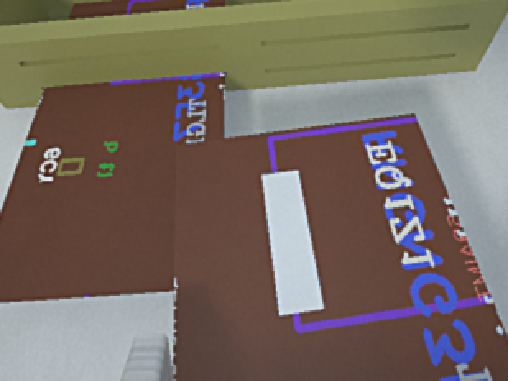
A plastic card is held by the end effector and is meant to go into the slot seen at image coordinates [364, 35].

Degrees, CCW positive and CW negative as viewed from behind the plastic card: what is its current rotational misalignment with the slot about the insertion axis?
-2.4°
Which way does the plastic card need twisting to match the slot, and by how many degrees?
Counterclockwise, 2.4°
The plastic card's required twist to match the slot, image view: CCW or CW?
CCW
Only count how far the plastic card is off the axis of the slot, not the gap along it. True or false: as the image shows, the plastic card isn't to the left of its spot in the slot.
False
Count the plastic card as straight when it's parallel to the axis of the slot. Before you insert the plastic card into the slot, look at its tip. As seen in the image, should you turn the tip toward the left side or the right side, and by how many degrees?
The right side, 4.2 degrees
